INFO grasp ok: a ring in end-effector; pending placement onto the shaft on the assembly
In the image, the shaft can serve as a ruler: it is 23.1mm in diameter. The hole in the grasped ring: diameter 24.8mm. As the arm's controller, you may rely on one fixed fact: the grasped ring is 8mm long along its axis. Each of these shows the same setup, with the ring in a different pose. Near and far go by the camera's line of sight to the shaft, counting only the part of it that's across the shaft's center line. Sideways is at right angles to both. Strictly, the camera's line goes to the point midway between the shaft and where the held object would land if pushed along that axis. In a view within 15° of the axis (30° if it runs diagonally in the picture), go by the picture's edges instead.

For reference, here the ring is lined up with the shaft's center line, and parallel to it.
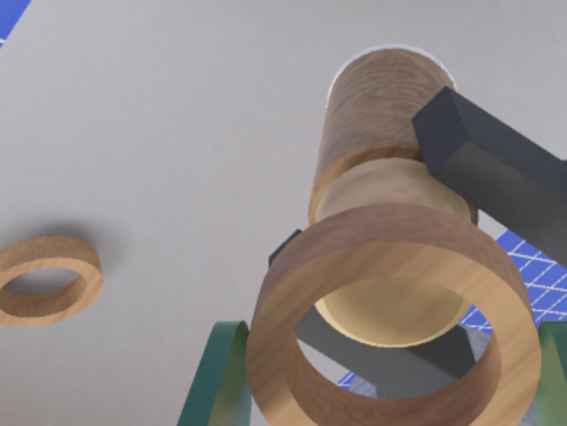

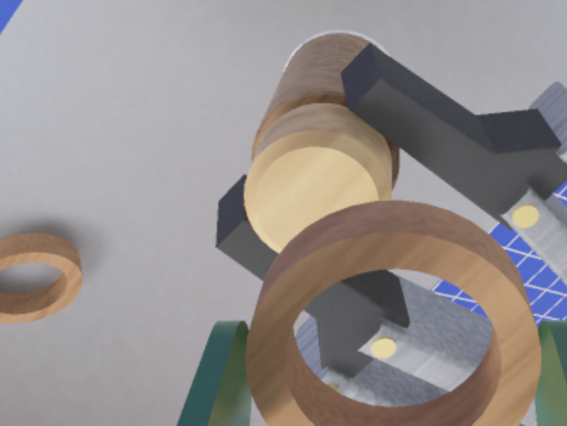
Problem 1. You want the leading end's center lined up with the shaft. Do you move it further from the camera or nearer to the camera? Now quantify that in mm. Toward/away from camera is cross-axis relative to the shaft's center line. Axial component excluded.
Nearer, 2.2 mm
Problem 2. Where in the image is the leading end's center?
[393, 323]
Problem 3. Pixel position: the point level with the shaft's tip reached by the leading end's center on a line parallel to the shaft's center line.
[393, 224]
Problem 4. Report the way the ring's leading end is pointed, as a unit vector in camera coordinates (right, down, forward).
[0.00, -0.30, 0.95]

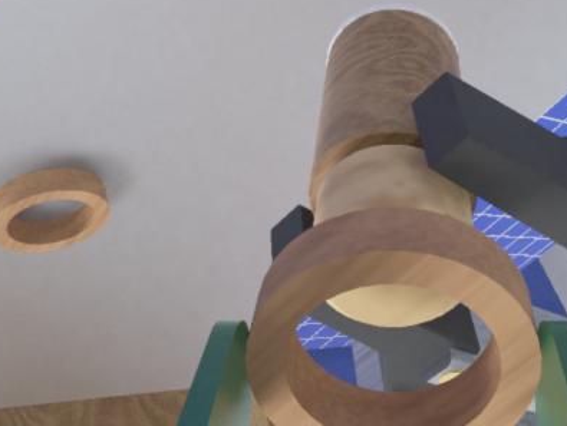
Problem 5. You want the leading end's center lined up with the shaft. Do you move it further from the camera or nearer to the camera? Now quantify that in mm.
Further, 1.9 mm
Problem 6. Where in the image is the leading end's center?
[394, 318]
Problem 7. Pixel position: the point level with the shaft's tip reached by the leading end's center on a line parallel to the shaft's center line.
[393, 265]
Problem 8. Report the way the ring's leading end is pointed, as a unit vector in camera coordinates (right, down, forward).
[0.01, -0.44, 0.90]

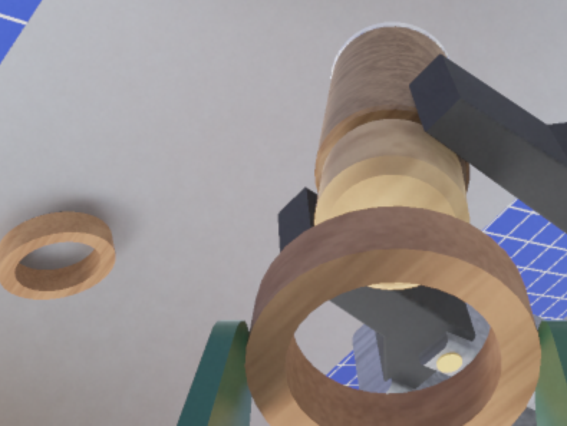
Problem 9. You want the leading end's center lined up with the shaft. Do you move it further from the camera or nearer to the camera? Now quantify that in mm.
0.0 mm
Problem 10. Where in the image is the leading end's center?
[391, 319]
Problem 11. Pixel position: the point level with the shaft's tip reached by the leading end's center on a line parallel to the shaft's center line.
[392, 232]
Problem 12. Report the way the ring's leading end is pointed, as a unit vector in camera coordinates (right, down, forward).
[-0.03, -0.43, 0.90]

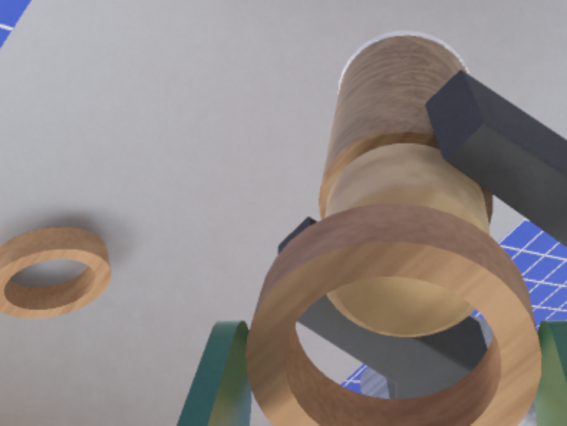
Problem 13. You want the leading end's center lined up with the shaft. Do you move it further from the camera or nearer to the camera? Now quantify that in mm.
Nearer, 3.2 mm
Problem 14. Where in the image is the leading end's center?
[394, 320]
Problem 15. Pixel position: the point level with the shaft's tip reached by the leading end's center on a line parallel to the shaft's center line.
[395, 295]
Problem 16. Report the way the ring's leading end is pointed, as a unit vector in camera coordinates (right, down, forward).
[0.03, -0.37, 0.93]

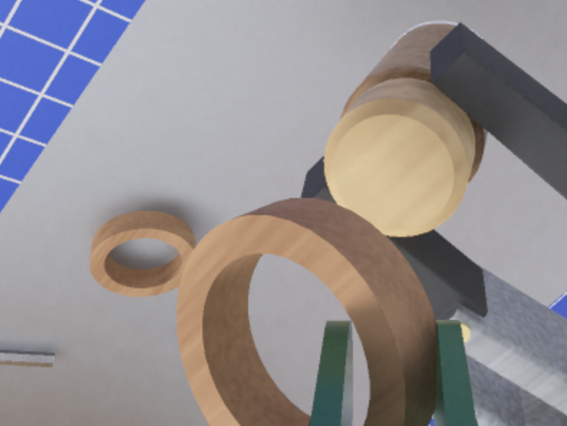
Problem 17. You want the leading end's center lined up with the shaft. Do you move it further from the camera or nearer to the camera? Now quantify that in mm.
Nearer, 9.9 mm
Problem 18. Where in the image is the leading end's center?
[323, 330]
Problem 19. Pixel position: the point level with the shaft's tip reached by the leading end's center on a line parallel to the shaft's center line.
[373, 228]
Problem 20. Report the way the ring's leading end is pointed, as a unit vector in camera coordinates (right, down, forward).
[0.53, -0.13, 0.83]

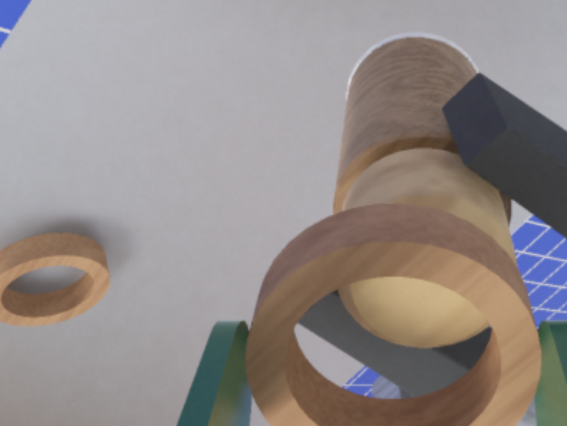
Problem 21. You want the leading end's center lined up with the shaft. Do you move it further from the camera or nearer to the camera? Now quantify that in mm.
Nearer, 3.8 mm
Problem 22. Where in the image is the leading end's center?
[393, 320]
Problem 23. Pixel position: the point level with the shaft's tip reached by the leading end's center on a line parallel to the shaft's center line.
[393, 310]
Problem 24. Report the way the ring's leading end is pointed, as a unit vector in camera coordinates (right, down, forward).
[0.00, -0.37, 0.93]

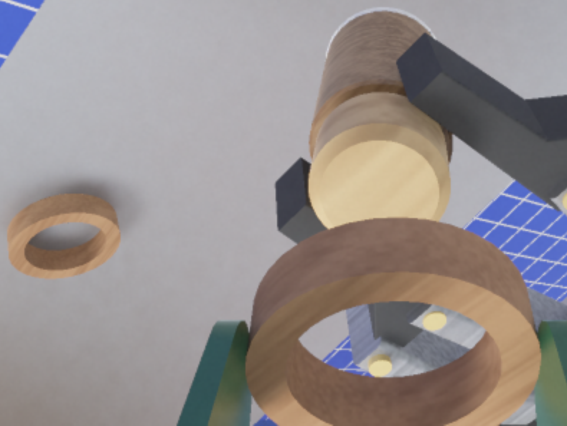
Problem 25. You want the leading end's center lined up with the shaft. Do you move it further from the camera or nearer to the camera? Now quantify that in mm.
Further, 1.1 mm
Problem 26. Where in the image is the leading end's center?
[391, 315]
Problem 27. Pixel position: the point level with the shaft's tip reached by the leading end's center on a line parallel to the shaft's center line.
[391, 188]
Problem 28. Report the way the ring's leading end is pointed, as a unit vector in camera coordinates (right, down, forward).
[-0.04, -0.57, 0.82]
